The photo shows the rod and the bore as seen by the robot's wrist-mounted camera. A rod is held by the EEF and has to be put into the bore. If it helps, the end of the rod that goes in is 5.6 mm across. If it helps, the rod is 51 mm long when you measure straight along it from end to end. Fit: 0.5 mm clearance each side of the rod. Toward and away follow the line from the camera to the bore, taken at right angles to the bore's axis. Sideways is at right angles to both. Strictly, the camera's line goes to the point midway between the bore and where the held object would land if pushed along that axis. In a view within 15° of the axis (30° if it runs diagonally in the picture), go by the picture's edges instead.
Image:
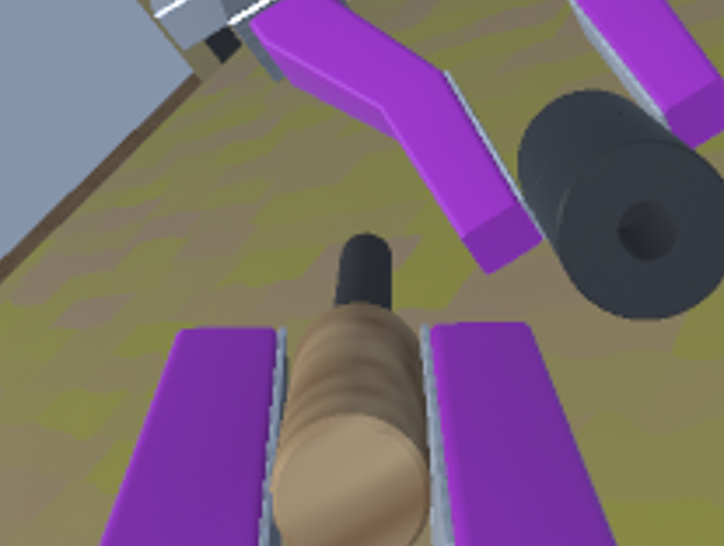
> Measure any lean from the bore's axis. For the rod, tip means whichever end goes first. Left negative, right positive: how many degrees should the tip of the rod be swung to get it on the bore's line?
-2°
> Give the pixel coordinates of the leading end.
[366, 259]
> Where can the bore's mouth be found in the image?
[647, 230]
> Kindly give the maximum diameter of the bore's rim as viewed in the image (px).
60 px
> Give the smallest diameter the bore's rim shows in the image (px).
59 px
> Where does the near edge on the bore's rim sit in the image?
[636, 203]
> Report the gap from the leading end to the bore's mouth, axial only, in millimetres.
0.2 mm
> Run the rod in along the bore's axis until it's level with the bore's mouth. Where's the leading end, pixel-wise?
[366, 258]
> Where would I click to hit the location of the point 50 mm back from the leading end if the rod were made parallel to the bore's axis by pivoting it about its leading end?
[376, 474]
